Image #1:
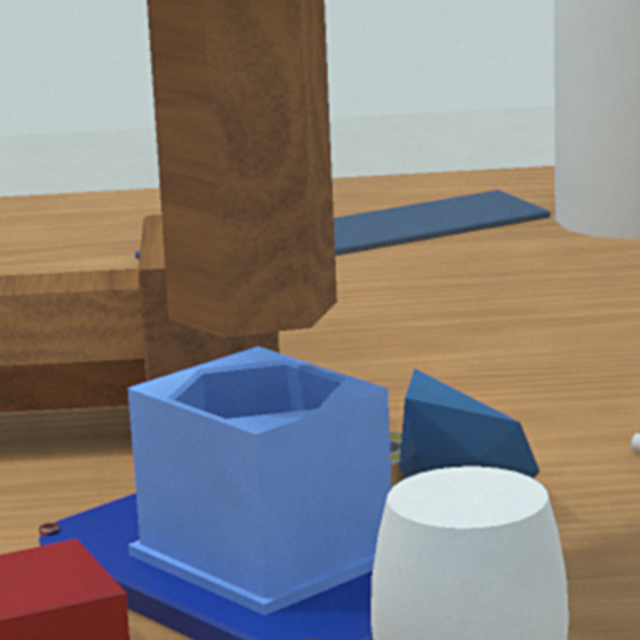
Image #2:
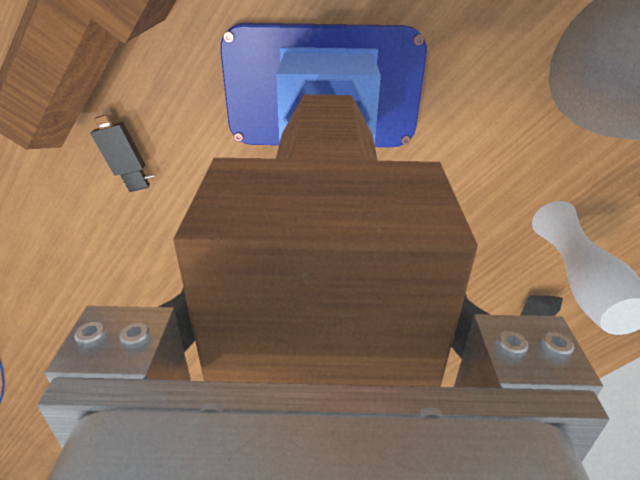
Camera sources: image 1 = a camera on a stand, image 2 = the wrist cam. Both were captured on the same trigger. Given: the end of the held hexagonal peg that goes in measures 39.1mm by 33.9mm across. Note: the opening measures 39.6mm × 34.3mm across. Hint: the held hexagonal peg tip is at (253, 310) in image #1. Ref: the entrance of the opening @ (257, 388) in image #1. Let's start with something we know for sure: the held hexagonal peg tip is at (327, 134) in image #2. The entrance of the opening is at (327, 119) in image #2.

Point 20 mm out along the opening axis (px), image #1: (252, 305)
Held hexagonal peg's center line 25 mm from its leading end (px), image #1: (247, 203)
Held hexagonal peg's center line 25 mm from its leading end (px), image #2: (326, 159)
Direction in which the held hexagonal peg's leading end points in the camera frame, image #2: [0.02, -0.58, 0.82]
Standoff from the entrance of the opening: 1.9 cm
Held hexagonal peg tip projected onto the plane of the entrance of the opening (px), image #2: (327, 118)
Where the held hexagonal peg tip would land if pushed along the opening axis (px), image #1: (257, 388)
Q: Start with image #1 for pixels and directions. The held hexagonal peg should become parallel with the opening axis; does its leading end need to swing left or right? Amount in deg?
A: 0°
